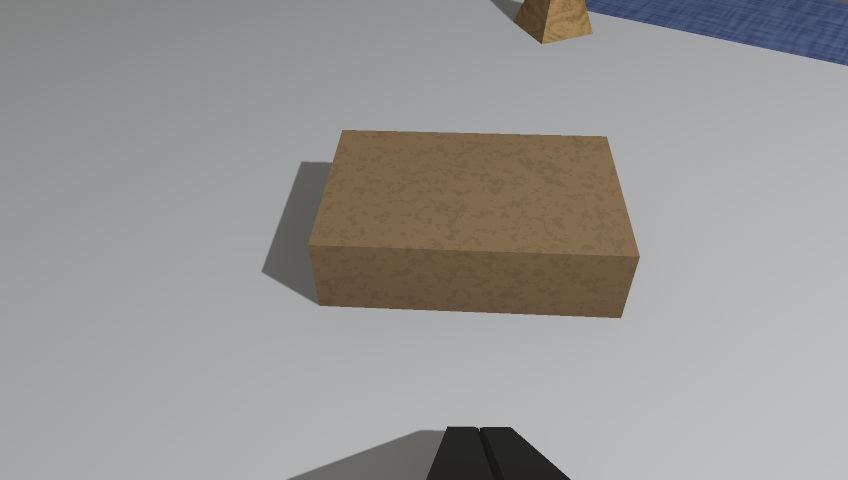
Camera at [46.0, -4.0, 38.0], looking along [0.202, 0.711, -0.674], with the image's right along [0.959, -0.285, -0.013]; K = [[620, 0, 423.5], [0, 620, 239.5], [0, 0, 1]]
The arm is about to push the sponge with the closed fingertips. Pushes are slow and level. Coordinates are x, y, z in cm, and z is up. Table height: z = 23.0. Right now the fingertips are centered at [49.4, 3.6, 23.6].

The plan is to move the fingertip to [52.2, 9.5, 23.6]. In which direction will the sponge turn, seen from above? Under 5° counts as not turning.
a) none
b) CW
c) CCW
c
